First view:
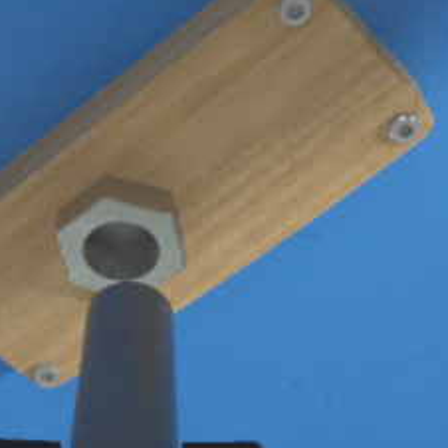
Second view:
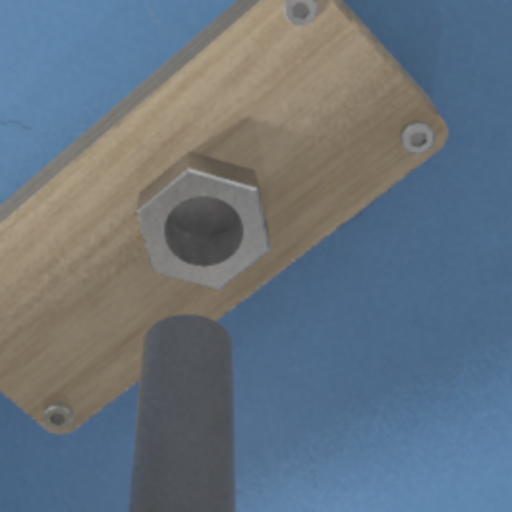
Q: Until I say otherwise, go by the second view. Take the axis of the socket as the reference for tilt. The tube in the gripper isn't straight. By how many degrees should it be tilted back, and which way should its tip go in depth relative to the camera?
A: 11.9°, tip away from the camera
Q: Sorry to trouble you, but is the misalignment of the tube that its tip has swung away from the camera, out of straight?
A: No
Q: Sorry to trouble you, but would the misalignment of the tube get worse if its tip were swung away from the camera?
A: No
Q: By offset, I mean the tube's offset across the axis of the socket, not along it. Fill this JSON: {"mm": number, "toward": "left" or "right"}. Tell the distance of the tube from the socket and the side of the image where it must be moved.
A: {"mm": 2.1, "toward": "right"}
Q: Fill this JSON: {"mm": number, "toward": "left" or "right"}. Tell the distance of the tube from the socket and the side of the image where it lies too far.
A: {"mm": 2.1, "toward": "left"}
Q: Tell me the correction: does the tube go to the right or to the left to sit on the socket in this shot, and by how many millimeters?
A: To the right, 2.1 millimeters
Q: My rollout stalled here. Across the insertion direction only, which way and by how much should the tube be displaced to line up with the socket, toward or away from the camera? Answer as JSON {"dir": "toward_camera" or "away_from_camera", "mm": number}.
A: {"dir": "toward_camera", "mm": 5.9}
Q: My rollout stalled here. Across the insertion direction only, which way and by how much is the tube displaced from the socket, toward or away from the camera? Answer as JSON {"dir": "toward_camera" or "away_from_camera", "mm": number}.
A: {"dir": "away_from_camera", "mm": 5.9}
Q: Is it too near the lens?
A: No
